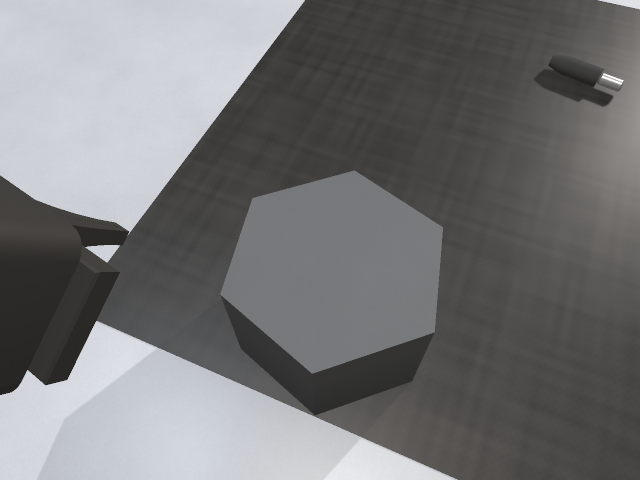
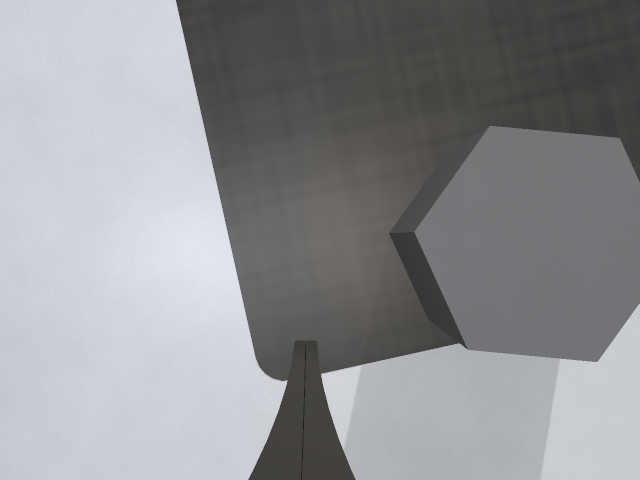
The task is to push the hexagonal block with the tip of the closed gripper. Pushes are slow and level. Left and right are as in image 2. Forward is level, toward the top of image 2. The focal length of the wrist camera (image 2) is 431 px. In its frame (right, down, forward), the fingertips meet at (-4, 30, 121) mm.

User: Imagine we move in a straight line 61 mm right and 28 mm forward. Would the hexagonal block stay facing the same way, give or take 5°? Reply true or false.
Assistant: true

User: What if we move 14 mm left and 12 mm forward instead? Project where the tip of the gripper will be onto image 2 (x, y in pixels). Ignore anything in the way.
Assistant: (256, 303)

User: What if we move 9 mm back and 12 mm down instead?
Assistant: (307, 365)

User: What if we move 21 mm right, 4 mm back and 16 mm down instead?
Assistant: (373, 346)
